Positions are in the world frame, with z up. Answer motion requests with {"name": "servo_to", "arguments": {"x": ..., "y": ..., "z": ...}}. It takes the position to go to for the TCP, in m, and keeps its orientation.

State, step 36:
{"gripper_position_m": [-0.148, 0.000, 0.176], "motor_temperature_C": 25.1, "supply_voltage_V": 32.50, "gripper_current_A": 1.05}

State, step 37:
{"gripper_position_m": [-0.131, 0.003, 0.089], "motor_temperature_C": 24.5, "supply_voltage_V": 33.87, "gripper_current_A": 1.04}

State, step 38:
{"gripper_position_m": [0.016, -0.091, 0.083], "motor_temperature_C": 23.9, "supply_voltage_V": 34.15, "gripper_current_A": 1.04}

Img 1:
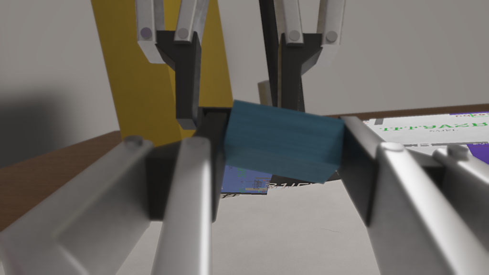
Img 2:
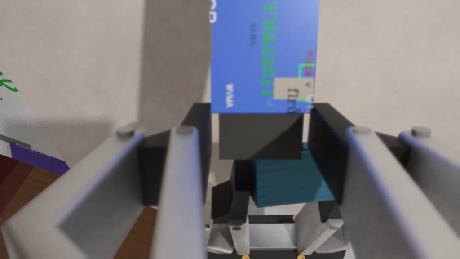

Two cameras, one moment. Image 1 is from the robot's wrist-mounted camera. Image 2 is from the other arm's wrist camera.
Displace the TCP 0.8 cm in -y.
{"name": "servo_to", "arguments": {"x": 0.016, "y": -0.099, "z": 0.083}}
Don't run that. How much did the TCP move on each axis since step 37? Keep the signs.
[0.147, -0.094, -0.006]
